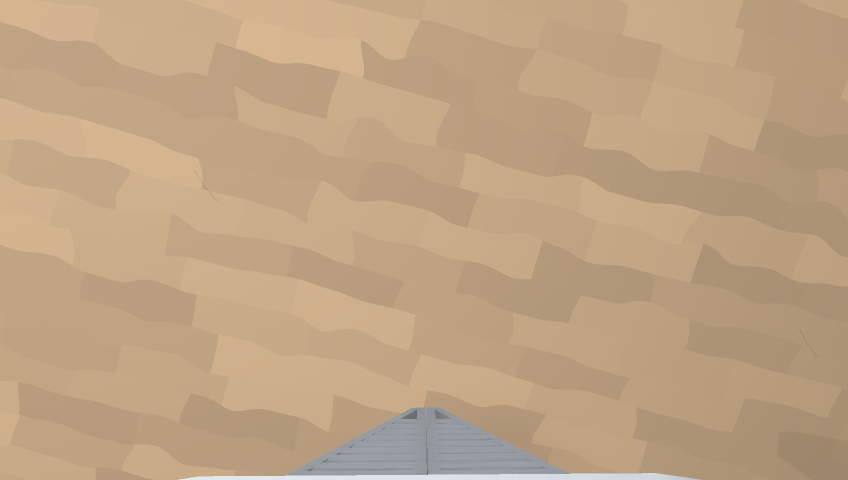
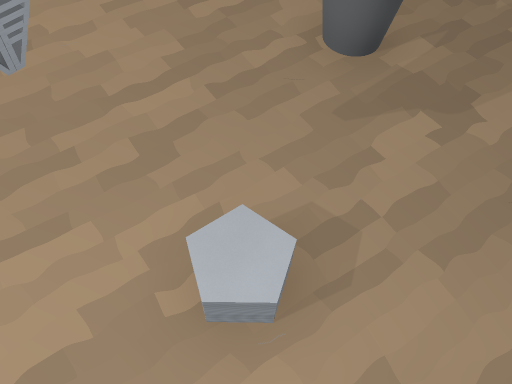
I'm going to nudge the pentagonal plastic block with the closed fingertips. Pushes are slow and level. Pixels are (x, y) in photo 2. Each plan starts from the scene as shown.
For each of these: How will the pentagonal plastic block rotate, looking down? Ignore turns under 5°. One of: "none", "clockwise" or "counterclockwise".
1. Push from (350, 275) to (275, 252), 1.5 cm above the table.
counterclockwise
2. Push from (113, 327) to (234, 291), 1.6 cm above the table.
counterclockwise
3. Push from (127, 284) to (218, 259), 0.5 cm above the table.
clockwise
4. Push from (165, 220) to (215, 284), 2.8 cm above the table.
counterclockwise
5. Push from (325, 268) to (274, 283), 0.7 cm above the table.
clockwise
